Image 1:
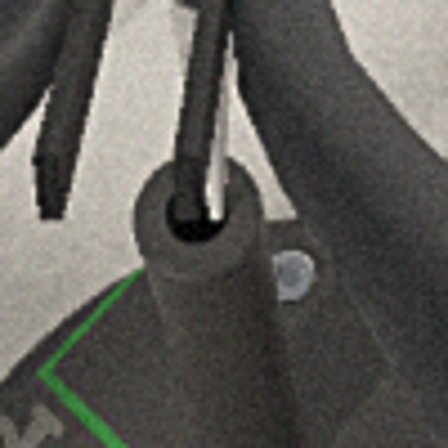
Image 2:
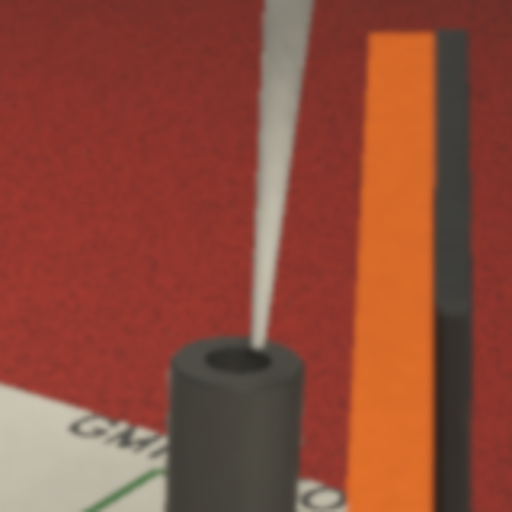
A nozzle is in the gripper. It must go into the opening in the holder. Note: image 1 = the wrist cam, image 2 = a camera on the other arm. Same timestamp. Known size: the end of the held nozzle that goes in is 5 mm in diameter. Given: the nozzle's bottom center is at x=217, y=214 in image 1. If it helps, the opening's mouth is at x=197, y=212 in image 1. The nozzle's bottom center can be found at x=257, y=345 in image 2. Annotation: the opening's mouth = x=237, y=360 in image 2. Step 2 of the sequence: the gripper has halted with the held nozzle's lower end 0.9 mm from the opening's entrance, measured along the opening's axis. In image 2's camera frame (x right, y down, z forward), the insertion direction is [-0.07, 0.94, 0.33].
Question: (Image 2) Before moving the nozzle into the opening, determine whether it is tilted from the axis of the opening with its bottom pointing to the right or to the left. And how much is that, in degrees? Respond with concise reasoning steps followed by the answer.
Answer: Bottom at x=257, y=345
20 mm back along its center line: x=279, y=109
If it were straight, that would be at x=269, y=111
The difference has a component of 9.9 px to the right
At about 12.68 px/mm, that's 9.9 / 12.68 = 0.8 mm
Its top leans asin(0.8 / 20) = 2° that way, so its bottom points to the left
Answer: Left, 2 degrees
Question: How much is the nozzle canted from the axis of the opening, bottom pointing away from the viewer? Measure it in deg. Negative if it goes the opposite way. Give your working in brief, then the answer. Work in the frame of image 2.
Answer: Bottom at x=257, y=345
20 mm back along its center line: x=279, y=109
If it were straight, that would be at x=269, y=111
The difference has a component of 3.6 px away from the viewer
At about 3.76 px/mm, that's 3.6 / 3.76 = 1.0 mm
Its top leans asin(1.0 / 20) = 3° that way, so its bottom points toward the viewer
Answer: -3
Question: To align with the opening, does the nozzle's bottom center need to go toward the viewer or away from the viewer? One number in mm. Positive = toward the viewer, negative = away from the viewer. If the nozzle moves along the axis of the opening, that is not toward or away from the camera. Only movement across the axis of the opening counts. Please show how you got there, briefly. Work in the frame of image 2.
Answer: Image 2: bottom at x=257, y=345, opening at x=237, y=360
Image 1: bottom at x=217, y=214, opening at x=197, y=212
Let g be the gap along the axis, d the offset away from image 2's camera, and s the offset to the right in image 2
s ≈ 1.5 mm
In image 2 it looks 1.3 mm out along the axis: 0.92 g + 0.4 d = 1.3
In image 1 it looks 1.5 mm across the axis (right is positive): 0.94 d + 0.34 s = 1.5
Solving: g = 1.0 mm, d = 1.1 mm
Answer: 1.1
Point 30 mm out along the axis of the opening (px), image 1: x=158, y=59
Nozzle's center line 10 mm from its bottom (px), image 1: x=213, y=168
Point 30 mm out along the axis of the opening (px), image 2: x=254, y=2
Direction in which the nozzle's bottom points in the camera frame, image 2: [-0.11, 0.95, 0.28]
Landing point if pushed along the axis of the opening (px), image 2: x=256, y=355
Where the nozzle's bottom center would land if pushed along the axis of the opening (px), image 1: x=218, y=218
